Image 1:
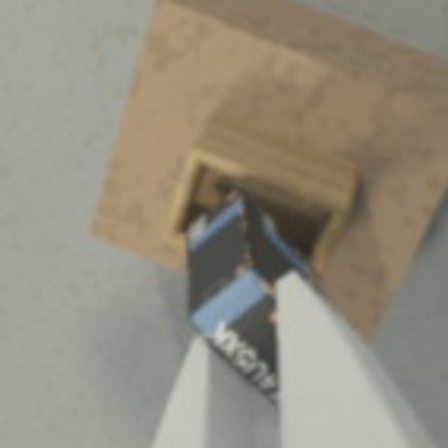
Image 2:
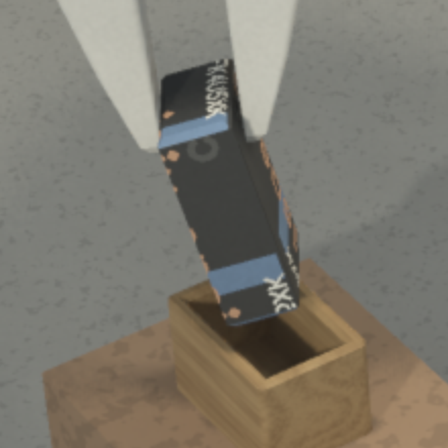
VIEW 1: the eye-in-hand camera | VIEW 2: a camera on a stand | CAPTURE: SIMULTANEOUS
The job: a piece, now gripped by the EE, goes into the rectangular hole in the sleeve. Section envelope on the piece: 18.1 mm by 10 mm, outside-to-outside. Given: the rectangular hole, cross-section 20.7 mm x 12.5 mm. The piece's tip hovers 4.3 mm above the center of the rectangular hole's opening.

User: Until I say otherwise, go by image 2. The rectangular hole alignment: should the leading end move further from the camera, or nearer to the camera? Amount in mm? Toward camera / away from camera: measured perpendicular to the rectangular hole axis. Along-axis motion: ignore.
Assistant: Nearer, 1.9 mm
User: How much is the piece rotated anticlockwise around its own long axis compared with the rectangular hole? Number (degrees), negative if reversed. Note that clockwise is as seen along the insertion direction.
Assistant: -30.3
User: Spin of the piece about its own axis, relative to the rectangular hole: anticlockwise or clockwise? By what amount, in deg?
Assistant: Clockwise, 30.3 deg
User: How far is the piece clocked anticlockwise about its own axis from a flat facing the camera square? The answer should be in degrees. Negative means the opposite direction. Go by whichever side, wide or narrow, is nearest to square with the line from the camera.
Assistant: -11.0
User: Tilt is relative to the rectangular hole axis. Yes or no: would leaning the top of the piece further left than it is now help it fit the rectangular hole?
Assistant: no
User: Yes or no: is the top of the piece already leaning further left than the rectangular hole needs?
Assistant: yes
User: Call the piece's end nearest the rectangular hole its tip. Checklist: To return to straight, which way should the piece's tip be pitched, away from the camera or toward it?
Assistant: The tip should be pitched 5.8° away from the camera.
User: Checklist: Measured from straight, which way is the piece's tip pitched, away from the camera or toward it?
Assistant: The tip is pitched 5.8° toward the camera.
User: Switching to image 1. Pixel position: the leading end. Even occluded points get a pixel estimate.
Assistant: [253, 249]
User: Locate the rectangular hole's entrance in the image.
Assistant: [252, 226]
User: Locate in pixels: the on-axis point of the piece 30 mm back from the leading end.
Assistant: [268, 346]
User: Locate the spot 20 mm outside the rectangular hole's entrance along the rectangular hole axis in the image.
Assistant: [225, 292]
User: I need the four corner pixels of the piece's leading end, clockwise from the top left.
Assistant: [195, 228], [238, 192], [310, 270], [268, 303]
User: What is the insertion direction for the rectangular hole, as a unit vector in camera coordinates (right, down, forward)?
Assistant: [0.18, -0.51, 0.84]
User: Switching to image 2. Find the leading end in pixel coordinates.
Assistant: [265, 284]
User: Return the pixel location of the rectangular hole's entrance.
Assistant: [265, 318]
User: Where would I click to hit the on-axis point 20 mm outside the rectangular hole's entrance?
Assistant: [254, 198]
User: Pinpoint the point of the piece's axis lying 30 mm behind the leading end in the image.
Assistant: [194, 100]
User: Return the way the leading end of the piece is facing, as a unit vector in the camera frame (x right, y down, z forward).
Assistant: [0.26, 0.82, 0.51]
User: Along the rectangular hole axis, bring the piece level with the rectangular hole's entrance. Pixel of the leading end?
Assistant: [268, 309]
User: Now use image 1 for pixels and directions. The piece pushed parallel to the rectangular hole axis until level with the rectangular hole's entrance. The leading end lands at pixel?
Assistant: [259, 236]
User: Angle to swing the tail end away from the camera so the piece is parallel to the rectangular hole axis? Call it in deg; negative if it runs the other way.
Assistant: 9.4
